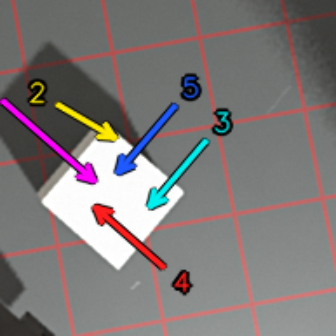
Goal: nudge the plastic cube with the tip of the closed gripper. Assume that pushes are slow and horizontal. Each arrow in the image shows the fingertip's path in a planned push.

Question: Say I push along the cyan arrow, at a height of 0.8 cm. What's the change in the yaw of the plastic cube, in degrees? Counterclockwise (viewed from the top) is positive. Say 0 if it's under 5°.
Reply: -17
